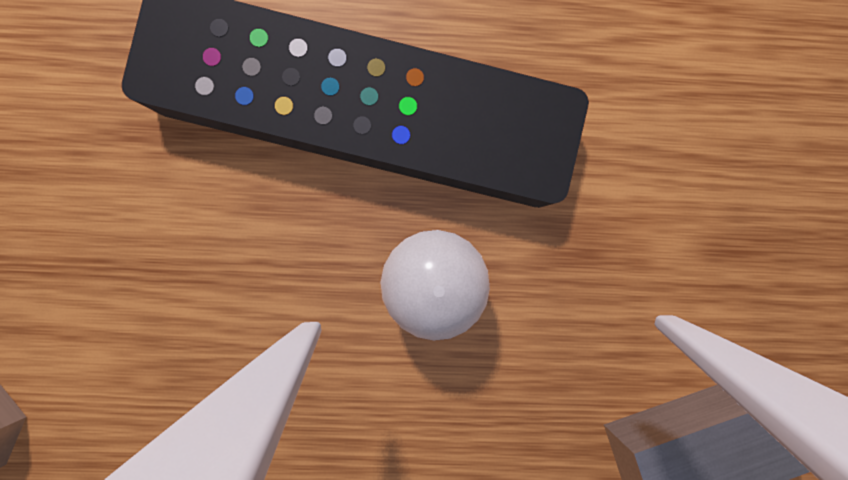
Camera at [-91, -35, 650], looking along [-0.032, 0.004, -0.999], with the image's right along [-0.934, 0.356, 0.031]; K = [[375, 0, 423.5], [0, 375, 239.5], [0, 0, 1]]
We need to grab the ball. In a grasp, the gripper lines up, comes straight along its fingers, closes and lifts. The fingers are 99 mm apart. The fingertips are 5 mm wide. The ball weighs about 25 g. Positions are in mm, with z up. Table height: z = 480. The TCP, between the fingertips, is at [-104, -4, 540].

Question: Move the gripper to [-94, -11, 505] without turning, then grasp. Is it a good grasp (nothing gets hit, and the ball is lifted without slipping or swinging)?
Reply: Yes

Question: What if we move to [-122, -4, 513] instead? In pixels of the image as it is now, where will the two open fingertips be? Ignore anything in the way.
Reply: [387, 291] and [653, 287]
